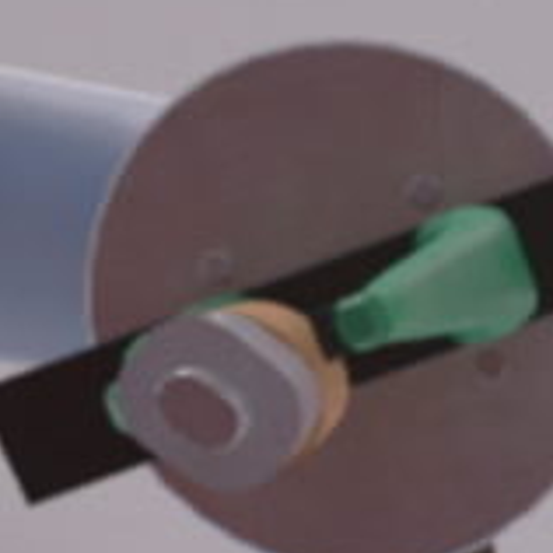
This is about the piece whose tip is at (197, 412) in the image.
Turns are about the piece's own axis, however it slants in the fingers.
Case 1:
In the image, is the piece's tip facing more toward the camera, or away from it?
Toward
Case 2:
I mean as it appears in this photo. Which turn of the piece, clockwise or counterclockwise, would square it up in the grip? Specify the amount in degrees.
Clockwise, 31°
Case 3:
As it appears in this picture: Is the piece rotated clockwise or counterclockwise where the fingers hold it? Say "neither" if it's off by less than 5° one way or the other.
Counterclockwise
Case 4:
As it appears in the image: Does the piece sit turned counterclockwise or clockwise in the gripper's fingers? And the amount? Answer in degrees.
Counterclockwise, 31°
